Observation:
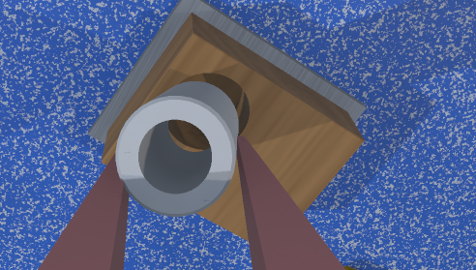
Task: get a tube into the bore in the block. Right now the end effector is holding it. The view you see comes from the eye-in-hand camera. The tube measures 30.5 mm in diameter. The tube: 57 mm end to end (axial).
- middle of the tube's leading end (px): (194, 124)
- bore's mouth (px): (207, 112)
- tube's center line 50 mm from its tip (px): (178, 151)
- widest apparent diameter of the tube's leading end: 88 px
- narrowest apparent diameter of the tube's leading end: 87 px
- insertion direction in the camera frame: [-0.08, -0.33, 0.94]
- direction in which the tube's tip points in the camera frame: [0.04, 0.01, 1.00]
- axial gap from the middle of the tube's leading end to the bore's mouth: 0.88 cm
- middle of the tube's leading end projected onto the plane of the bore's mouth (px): (194, 113)
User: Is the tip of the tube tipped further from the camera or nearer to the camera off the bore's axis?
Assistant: further
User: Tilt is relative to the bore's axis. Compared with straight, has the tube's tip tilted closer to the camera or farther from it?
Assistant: Farther from the camera.
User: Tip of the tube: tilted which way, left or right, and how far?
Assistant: 5° to the right
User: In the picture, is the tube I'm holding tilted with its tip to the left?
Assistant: No
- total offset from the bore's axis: 0.48 cm
